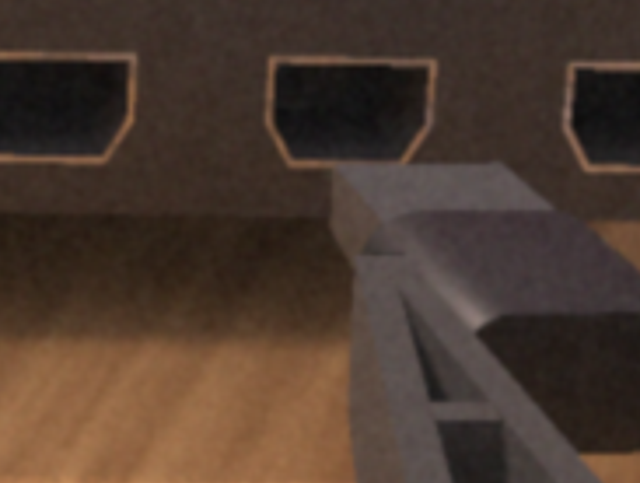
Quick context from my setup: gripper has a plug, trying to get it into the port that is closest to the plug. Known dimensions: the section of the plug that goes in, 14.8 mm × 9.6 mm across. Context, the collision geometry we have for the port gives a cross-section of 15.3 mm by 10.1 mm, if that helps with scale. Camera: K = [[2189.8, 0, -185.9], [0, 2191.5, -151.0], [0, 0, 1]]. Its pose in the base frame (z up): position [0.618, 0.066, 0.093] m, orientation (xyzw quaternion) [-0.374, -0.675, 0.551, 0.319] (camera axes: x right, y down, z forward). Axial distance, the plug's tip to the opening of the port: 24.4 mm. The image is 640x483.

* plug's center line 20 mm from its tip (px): (490, 298)

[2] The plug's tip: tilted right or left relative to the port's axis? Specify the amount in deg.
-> 2 degrees left
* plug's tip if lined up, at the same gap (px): (416, 199)

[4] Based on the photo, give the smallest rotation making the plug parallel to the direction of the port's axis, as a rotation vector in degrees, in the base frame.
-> [-1, 2, -2]
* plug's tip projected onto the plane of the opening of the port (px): (347, 128)
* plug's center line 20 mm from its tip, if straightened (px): (483, 307)
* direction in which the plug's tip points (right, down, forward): [-0.03, -0.15, 0.99]
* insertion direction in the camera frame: [0.00, -0.19, 0.98]

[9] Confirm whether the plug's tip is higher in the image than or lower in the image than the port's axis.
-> lower

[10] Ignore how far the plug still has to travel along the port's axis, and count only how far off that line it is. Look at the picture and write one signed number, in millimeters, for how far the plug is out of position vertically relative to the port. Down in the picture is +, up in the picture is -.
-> +2 mm

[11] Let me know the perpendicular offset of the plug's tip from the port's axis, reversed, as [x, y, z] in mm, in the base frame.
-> [0.0, 0.0, 1.6]
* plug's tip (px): (414, 216)

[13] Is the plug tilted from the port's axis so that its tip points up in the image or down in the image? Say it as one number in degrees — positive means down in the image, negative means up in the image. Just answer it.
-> 2

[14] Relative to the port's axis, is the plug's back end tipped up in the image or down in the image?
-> up
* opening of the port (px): (349, 112)
